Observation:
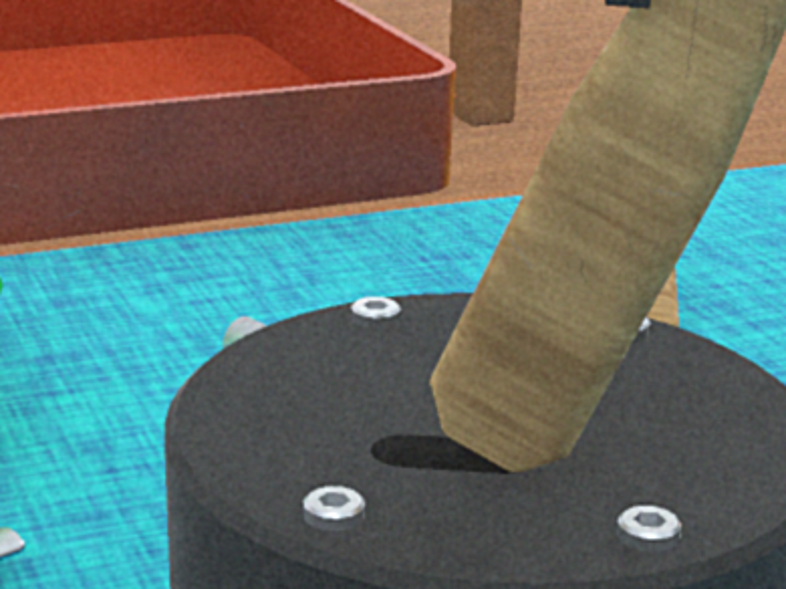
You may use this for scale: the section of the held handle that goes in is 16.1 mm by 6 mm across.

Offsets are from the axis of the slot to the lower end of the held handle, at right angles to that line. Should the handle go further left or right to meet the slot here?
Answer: left
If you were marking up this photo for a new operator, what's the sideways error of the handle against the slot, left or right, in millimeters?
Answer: Right, 3.2 mm
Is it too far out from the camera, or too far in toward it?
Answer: Too far in toward the camera, 8.5 mm.
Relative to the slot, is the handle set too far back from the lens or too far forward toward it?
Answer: Too far forward toward the lens, 8.5 mm.
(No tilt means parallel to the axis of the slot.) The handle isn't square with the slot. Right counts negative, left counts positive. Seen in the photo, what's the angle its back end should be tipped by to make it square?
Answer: 22°
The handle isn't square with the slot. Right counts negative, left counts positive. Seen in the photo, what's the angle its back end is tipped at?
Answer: -22°
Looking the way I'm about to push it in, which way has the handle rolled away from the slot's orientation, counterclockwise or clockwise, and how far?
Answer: Clockwise, 15°.
